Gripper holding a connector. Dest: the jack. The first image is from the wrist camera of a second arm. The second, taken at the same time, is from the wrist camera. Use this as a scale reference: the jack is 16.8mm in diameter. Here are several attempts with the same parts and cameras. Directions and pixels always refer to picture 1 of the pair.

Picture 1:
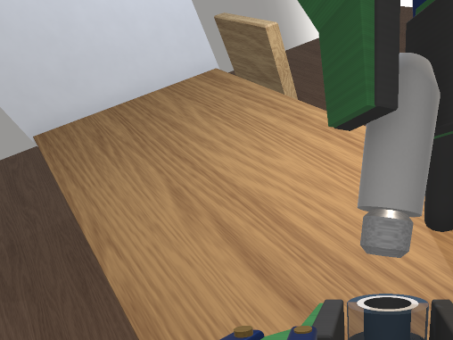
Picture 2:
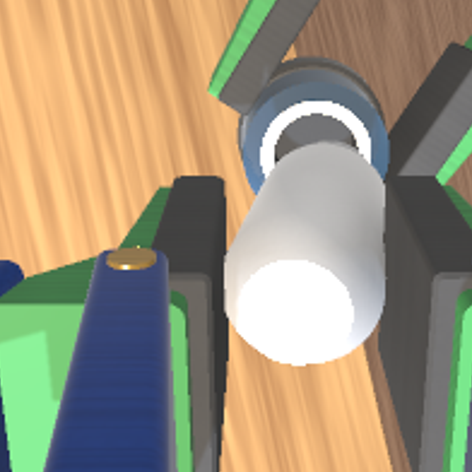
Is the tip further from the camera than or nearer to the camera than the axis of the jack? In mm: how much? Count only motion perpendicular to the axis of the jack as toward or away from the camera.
0 mm
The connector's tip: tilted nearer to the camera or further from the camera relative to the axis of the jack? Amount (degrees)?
Nearer, 5°
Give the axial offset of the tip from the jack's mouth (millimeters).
16 mm

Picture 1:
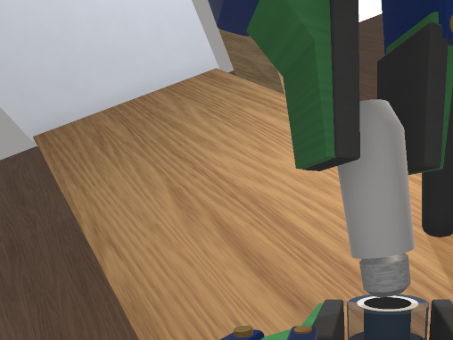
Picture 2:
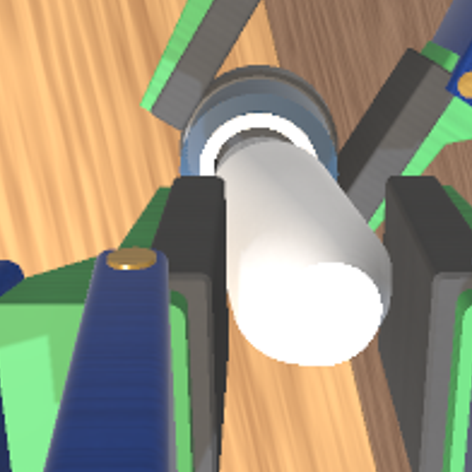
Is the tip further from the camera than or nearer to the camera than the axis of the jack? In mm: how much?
0 mm
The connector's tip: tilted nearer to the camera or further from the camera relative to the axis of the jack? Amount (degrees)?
Further, 4°
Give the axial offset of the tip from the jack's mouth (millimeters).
4 mm

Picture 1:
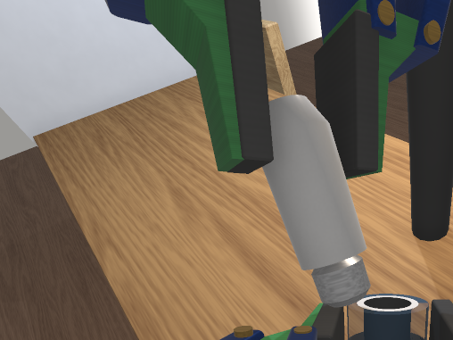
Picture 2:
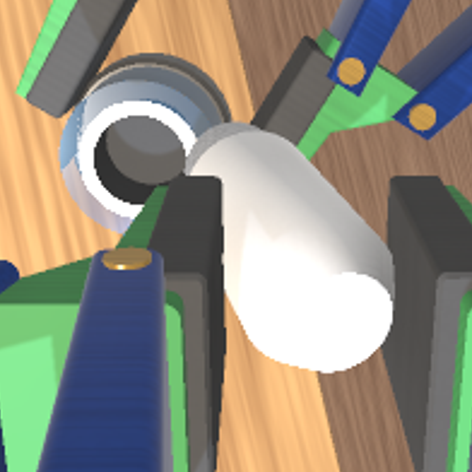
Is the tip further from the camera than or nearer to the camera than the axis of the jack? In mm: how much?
Nearer, 9 mm
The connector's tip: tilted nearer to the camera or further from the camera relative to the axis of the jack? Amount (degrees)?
Further, 3°
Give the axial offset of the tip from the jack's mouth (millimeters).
3 mm

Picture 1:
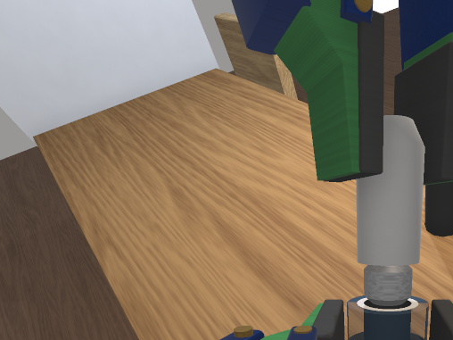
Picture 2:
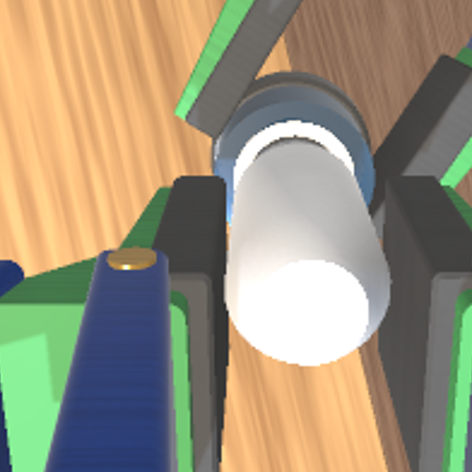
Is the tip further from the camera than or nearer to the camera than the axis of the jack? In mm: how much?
0 mm
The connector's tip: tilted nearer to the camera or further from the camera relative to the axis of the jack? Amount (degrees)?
0°
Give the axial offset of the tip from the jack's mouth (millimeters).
0 mm

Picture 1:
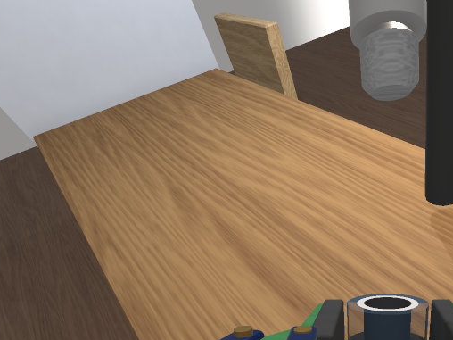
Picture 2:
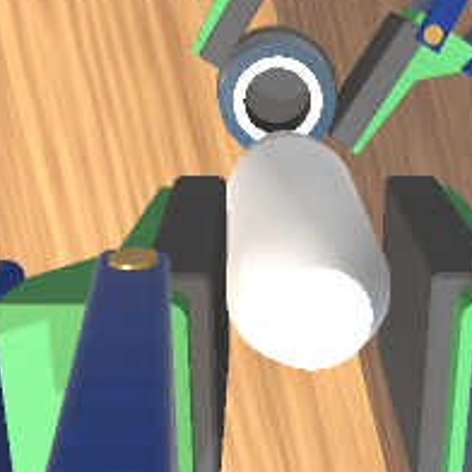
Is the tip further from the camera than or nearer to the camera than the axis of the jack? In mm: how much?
0 mm
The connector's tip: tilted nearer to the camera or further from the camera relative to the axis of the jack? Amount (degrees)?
Nearer, 1°
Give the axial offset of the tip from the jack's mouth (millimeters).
63 mm

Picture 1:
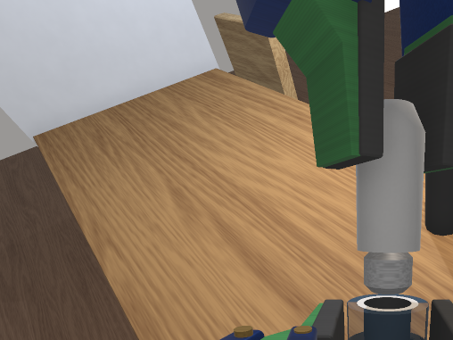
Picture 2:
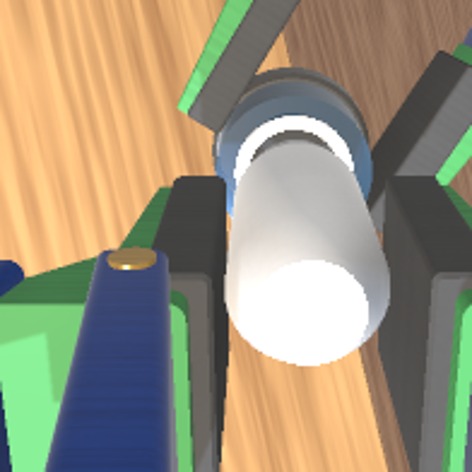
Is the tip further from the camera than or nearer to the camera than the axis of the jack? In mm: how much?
0 mm
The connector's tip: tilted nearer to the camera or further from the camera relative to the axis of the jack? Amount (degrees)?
0°
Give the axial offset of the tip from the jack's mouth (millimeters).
4 mm
